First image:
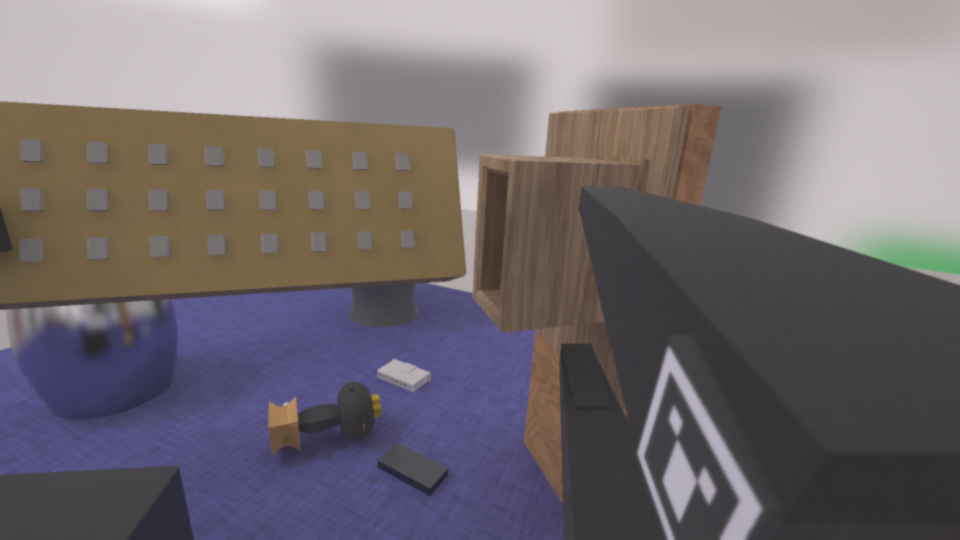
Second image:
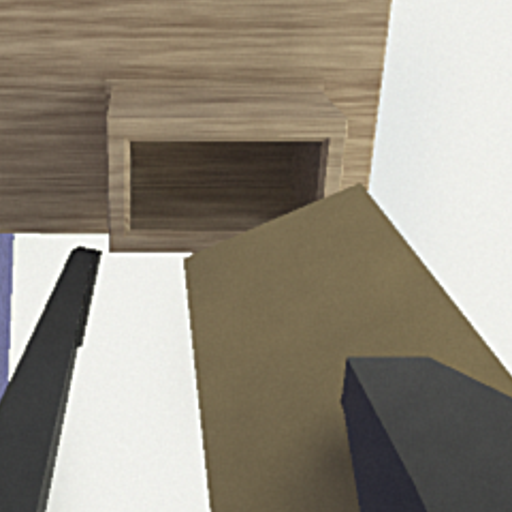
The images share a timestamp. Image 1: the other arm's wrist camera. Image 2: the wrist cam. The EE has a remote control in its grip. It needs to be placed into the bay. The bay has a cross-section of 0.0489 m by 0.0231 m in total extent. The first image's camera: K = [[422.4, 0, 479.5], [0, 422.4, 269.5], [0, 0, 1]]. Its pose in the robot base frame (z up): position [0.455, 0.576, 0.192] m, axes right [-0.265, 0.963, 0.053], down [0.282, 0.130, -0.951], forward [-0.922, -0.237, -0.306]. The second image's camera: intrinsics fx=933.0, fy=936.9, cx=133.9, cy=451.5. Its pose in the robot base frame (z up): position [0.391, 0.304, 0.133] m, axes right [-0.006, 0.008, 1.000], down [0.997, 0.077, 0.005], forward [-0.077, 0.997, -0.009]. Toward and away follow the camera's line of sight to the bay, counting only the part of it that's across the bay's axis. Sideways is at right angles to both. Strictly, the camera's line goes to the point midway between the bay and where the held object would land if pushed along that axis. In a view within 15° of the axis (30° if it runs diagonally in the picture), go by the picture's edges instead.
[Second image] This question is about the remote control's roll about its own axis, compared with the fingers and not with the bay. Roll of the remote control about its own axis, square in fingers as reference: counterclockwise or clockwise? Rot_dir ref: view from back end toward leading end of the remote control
counterclockwise
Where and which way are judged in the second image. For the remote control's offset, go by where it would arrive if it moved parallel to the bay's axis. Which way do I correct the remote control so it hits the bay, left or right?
left
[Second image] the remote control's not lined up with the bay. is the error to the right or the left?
to the right
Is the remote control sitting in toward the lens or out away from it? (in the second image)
out
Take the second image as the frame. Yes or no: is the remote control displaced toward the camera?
No
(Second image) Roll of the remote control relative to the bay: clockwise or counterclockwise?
counterclockwise
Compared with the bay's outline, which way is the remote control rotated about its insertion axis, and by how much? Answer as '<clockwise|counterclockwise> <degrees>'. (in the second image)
counterclockwise 24
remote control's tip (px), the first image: (452, 208)
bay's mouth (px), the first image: (490, 240)
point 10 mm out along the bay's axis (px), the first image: (464, 240)
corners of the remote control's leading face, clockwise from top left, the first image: (454, 132), (466, 273), (451, 278), (441, 153)
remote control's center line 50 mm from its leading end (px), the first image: (285, 209)
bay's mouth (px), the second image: (224, 188)
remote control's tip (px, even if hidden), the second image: (283, 256)
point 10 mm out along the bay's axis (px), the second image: (227, 199)
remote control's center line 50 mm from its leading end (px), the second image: (314, 336)
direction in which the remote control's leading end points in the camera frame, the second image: [0.01, -0.50, 0.86]
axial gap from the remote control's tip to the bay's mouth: 18.3 mm
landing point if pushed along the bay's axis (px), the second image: (274, 234)
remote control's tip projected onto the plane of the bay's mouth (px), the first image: (504, 208)
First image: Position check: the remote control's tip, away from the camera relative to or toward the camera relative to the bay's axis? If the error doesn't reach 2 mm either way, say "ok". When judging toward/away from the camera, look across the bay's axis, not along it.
toward
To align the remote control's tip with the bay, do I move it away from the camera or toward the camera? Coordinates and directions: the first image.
away
